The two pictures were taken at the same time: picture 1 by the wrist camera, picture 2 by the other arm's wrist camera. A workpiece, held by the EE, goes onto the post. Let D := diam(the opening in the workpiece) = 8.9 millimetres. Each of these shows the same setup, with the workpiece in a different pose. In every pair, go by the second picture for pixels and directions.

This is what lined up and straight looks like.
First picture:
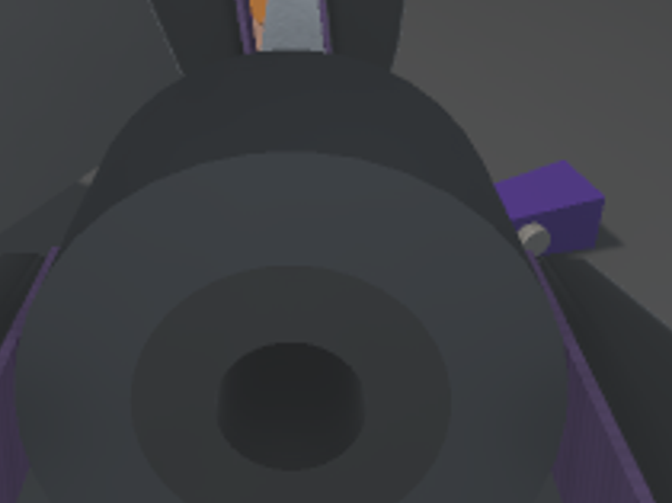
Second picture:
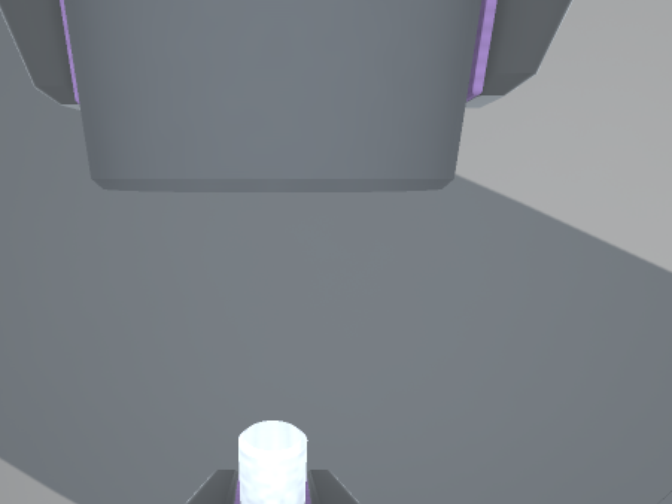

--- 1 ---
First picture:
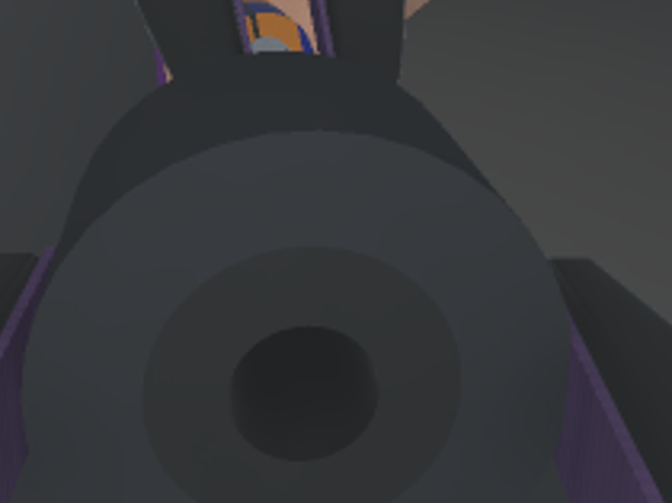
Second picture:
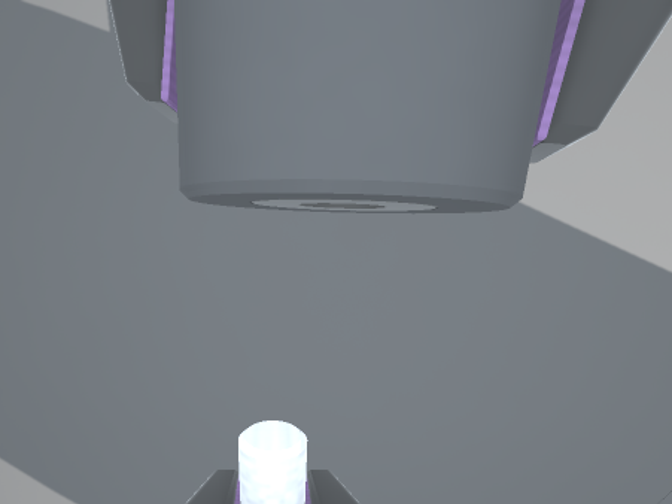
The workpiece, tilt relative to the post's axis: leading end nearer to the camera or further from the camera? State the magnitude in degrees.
Nearer, 6°
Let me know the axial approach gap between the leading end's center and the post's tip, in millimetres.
26 mm
